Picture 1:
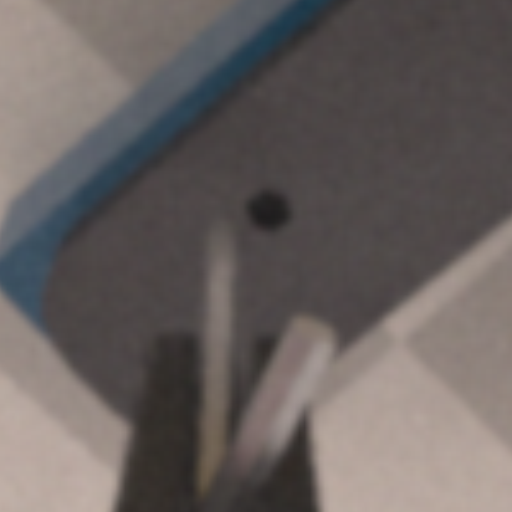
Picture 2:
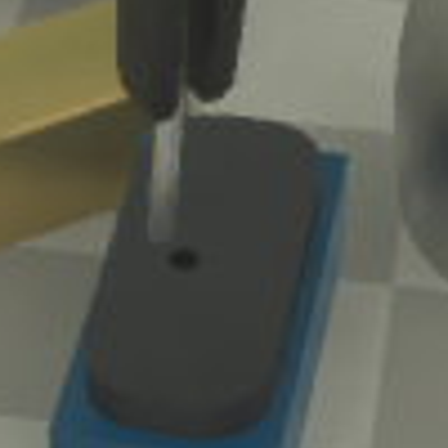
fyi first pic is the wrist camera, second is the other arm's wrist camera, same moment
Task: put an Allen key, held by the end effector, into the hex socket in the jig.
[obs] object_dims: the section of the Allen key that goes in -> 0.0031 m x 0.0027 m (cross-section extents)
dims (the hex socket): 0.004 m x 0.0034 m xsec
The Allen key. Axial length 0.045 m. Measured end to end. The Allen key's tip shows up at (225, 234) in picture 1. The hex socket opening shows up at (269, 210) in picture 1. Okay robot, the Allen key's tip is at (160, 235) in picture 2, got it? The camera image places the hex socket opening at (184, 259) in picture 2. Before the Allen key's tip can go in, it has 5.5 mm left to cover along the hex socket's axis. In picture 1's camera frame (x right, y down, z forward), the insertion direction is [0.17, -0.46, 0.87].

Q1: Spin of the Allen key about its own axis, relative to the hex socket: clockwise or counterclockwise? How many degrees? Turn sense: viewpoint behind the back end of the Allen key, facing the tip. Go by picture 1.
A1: Can't tell exactly from this view: probably between 3.0° counterclockwise and 37.0° counterclockwise. A closer look or another angle would help.

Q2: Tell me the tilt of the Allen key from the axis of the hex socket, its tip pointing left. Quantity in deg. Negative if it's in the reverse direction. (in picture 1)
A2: 2.6

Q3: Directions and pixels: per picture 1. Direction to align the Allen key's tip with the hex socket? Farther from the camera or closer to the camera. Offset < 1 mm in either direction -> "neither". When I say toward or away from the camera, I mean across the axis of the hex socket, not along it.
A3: neither

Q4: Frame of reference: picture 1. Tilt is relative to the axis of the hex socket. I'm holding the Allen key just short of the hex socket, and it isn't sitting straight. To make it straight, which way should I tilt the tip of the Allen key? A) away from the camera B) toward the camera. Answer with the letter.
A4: A

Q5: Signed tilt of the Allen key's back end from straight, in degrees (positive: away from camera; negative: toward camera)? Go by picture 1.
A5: +2.8°
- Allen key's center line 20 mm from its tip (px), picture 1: (220, 353)
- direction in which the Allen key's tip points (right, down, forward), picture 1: [0.13, -0.51, 0.85]
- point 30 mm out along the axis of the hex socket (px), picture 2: (181, 59)
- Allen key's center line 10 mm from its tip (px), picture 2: (164, 171)
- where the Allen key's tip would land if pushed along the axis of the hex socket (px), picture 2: (161, 269)
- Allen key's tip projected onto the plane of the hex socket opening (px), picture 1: (229, 208)

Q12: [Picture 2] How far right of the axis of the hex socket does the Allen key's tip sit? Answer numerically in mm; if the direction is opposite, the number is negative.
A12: -2.7

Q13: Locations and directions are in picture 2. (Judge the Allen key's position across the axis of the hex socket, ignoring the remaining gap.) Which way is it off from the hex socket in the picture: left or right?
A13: Left
